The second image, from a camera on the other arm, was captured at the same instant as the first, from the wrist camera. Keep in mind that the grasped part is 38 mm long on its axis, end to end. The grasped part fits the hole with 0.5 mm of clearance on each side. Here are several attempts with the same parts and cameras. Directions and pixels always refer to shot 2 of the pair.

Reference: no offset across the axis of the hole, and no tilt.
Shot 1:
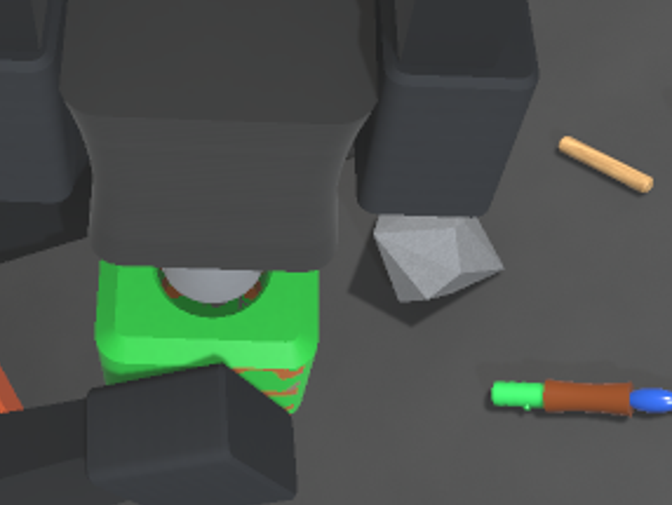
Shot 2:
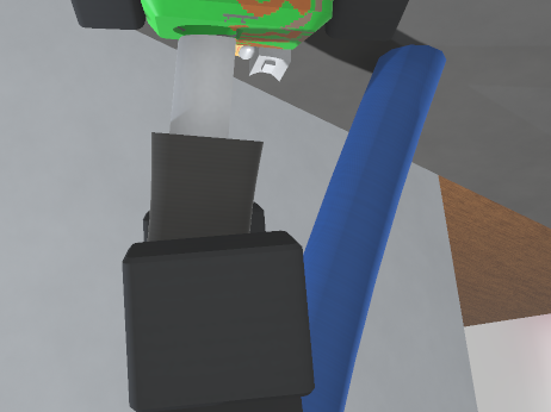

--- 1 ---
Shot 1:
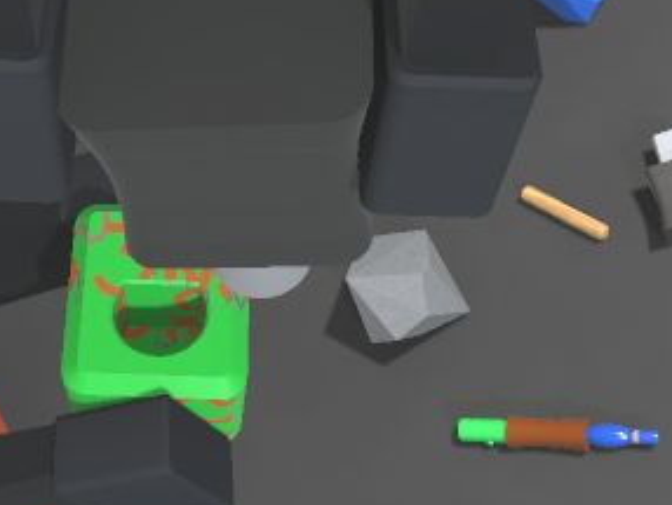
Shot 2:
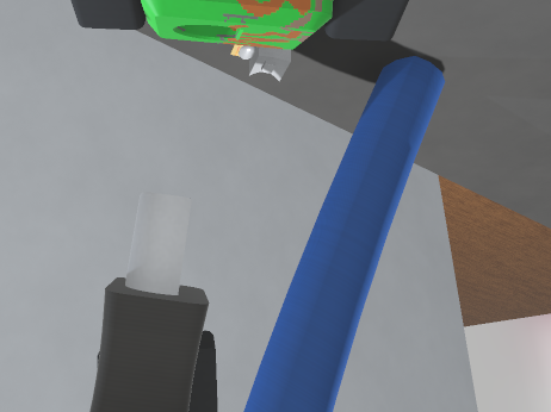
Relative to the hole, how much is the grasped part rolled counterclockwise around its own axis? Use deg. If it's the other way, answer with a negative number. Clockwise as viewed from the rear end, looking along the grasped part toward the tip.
0.0
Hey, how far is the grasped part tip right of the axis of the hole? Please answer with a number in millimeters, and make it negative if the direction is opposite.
-4.0
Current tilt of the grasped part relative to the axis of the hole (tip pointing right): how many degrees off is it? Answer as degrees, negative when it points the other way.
3.3
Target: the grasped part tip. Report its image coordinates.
[172, 196]
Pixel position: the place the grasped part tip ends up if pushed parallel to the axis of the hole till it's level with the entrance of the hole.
[186, 42]

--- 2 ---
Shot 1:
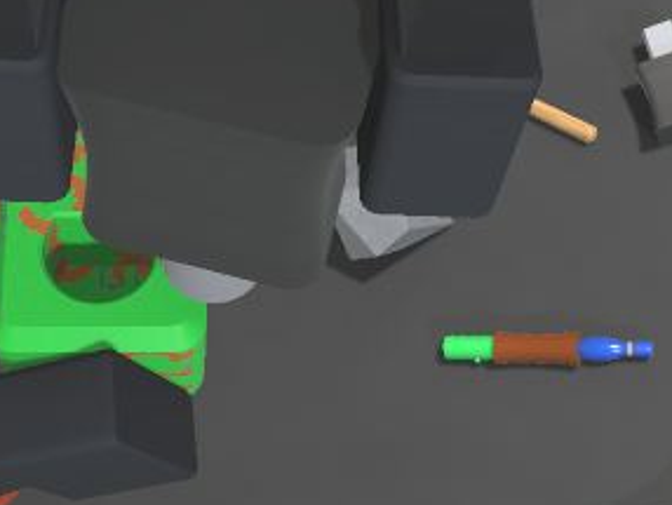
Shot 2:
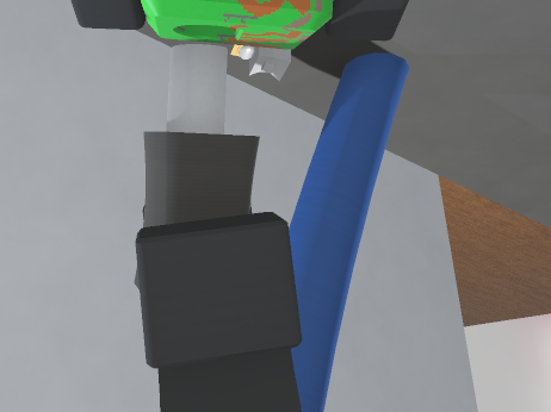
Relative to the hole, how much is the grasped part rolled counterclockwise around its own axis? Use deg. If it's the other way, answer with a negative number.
-15.6
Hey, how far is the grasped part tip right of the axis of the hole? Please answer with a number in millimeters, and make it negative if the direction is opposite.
-1.6
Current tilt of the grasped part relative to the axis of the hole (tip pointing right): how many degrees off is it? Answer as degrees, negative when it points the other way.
-2.2
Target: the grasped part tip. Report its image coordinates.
[202, 49]
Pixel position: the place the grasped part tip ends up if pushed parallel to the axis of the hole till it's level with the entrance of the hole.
[202, 44]

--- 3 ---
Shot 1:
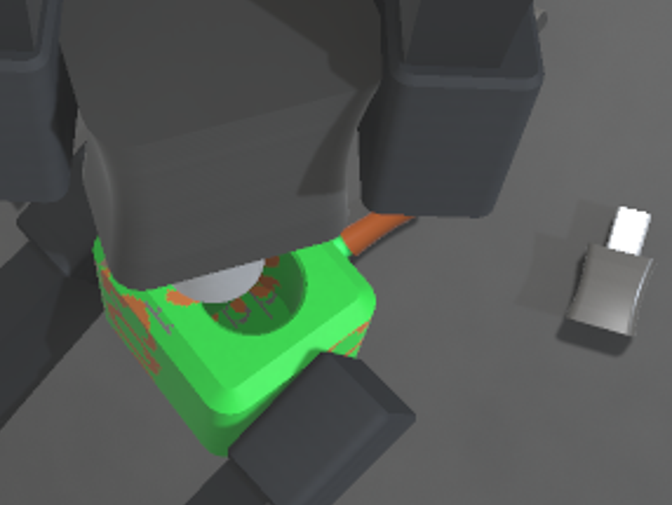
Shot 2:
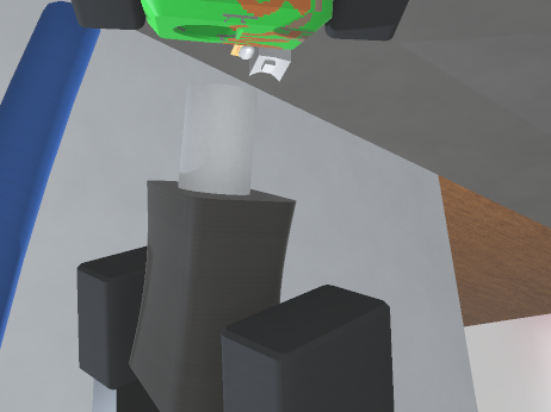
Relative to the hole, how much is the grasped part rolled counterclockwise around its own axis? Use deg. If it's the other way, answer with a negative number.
-20.3
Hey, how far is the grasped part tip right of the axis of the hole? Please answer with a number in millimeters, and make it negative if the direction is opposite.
2.1
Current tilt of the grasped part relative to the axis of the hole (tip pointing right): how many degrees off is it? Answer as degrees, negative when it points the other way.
0.0
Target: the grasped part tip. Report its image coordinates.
[224, 87]
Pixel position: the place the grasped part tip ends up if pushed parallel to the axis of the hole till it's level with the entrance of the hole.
[229, 30]

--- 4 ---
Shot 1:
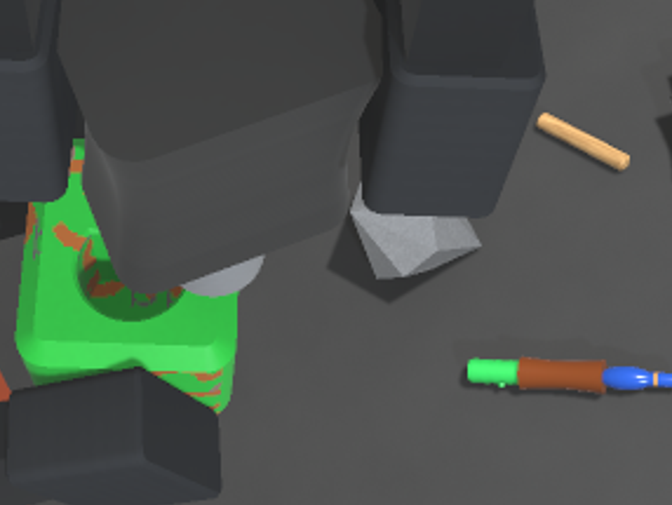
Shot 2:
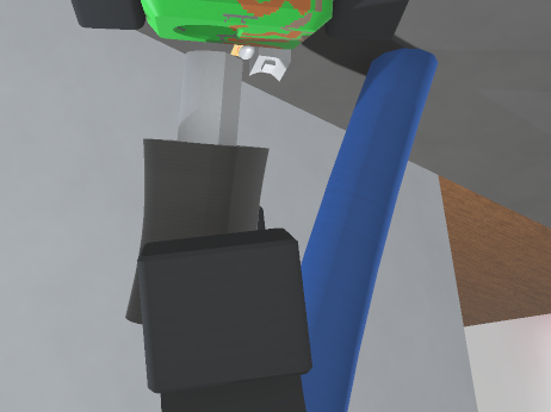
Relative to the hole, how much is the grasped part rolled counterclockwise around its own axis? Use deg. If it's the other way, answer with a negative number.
23.7
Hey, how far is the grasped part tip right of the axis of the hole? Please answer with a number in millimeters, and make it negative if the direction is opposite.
0.7
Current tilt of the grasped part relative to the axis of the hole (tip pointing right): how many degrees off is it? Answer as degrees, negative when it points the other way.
0.0
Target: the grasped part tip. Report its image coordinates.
[217, 55]
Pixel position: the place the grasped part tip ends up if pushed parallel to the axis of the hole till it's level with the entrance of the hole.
[218, 42]

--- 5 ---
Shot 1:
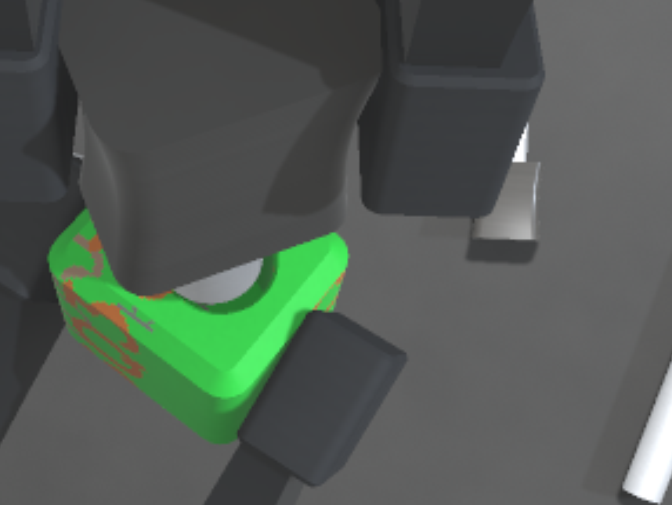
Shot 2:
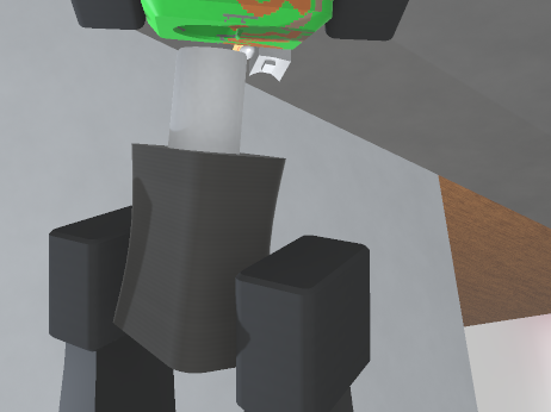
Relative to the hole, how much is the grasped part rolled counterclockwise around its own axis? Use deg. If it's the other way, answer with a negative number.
-30.3
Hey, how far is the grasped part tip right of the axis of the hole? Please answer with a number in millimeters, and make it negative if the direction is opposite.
0.1
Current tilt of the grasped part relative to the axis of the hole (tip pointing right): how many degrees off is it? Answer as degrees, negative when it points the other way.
0.1
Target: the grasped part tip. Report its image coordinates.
[213, 52]
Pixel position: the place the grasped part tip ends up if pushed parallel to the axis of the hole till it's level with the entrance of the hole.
[215, 31]
